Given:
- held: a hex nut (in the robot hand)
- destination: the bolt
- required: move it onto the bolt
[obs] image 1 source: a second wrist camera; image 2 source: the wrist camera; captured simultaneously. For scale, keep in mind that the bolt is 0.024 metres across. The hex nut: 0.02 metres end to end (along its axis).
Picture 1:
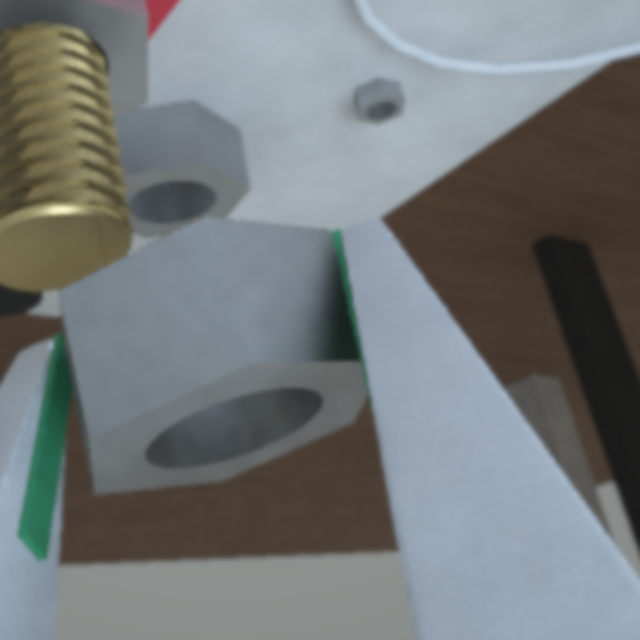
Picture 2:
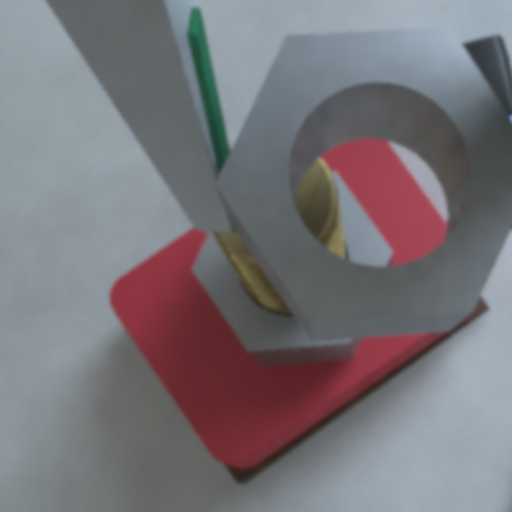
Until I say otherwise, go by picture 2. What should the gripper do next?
Tilt the hex nut's back end 3.1° left and 4.8° to the far side, pivoting on its leading end. Move the hex nut 0.0159 m left and 0.0105 m to the far side. Then guide it straight on.
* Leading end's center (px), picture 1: (194, 295)
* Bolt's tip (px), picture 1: (56, 254)
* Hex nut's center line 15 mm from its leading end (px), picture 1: (223, 391)
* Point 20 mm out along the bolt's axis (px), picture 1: (68, 379)
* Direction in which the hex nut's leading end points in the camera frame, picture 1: [-0.29, -0.77, 0.58]
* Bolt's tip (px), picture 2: (269, 197)
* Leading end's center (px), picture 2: (371, 216)
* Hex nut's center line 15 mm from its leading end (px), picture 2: (377, 186)
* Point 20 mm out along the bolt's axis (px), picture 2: (251, 147)
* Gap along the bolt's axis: 0.0106 m
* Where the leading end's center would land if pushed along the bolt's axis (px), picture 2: (371, 238)
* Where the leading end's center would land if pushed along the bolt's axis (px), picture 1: (182, 233)
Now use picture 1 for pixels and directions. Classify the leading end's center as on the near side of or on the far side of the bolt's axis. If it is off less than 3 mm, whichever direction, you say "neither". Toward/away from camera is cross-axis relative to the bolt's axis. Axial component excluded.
neither
